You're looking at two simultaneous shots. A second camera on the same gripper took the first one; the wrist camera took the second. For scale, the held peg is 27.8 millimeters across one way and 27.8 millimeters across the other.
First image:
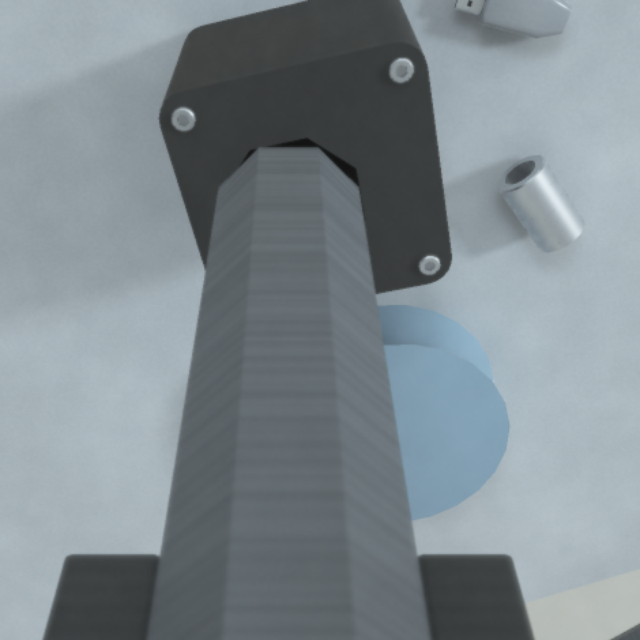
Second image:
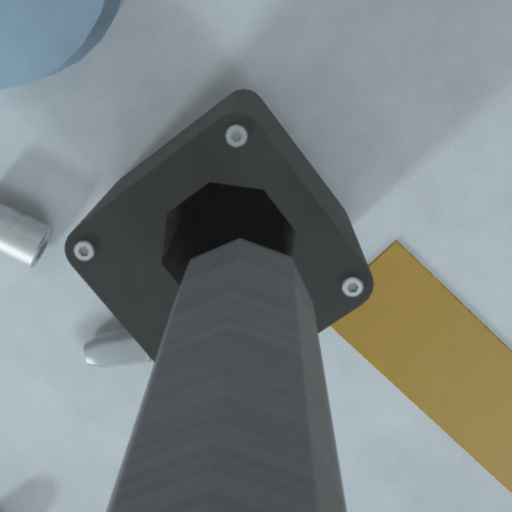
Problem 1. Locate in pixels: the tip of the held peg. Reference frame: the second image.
(242, 305)
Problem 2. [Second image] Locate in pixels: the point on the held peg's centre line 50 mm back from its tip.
(230, 444)
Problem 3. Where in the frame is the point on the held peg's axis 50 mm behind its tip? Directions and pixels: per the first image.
(288, 350)
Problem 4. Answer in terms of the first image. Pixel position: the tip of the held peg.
(288, 214)
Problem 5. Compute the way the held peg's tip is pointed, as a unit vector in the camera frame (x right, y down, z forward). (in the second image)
[0.06, -0.26, 0.96]
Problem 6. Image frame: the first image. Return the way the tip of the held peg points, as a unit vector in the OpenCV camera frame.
[0.00, -0.59, 0.81]
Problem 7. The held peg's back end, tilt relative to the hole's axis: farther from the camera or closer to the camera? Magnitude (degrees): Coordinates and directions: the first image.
0 degrees
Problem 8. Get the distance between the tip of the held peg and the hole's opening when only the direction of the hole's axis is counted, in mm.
19.2 mm
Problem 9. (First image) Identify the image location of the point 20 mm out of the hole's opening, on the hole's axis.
(294, 249)
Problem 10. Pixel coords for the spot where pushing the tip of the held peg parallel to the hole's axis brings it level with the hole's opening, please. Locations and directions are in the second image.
(245, 273)
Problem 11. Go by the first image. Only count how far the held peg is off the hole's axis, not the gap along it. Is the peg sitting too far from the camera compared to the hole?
No
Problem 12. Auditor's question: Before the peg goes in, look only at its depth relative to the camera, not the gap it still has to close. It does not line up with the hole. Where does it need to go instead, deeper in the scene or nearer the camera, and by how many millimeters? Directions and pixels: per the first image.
Deeper in the scene, 7.5 mm
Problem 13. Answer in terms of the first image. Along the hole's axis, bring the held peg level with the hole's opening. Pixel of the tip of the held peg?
(288, 177)
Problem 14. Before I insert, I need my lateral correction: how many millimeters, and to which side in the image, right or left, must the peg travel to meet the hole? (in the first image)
1.1 mm, right
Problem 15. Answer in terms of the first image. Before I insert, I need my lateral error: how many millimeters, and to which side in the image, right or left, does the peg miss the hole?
1.1 mm, left
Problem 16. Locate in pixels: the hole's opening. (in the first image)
(293, 209)
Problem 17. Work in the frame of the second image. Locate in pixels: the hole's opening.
(227, 247)
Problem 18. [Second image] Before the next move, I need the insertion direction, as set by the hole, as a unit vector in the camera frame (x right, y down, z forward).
[0.06, -0.26, 0.96]
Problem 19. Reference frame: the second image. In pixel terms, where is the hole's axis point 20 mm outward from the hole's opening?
(222, 278)
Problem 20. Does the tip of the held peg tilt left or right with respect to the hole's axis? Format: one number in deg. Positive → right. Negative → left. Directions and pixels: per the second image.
0
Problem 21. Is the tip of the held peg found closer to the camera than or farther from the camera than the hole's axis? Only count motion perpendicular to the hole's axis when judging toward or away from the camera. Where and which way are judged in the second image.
farther
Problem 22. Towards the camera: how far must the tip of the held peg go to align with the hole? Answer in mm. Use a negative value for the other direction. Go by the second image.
5.8
